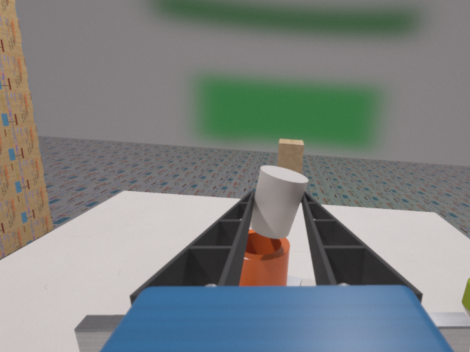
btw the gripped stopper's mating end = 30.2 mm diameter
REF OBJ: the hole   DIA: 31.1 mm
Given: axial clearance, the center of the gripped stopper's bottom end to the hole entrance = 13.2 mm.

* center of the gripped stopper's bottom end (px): (269, 227)
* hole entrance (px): (259, 242)
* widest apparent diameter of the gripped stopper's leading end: 41 px
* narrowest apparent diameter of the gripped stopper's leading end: 18 px
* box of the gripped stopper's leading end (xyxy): [249, 218, 289, 238]
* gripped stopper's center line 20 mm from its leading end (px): (276, 201)
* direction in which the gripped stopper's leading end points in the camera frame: [-0.26, 0.94, 0.23]
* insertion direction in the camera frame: [-0.07, 0.96, 0.27]
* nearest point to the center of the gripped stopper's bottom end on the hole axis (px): (260, 225)
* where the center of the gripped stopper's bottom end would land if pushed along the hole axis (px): (268, 245)

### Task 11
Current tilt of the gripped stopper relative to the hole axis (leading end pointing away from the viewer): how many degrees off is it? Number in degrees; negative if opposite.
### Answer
-1

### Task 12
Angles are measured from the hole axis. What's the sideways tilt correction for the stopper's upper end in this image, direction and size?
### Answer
Left, 11°

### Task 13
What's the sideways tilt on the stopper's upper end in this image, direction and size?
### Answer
Right, 11°

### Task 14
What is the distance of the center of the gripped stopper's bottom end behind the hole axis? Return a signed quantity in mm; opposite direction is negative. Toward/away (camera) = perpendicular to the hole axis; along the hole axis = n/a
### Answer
-2.8

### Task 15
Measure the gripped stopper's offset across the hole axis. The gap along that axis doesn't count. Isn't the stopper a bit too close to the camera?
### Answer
Yes
